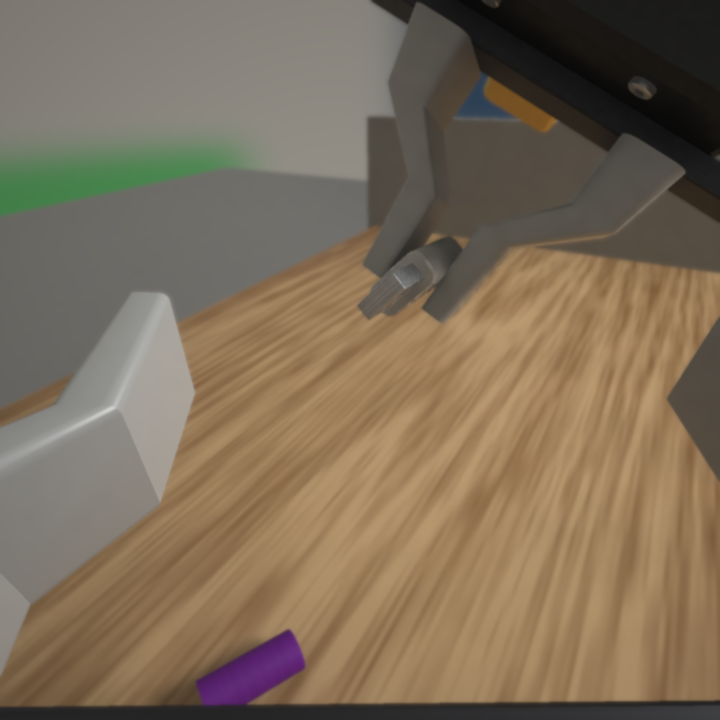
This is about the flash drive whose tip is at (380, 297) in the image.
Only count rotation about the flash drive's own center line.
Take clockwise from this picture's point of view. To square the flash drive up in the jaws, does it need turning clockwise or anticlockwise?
Anticlockwise

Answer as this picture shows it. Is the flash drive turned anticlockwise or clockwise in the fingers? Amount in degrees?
16 degrees clockwise

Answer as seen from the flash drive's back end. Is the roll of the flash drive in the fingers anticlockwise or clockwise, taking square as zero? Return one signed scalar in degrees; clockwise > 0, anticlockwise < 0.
-16
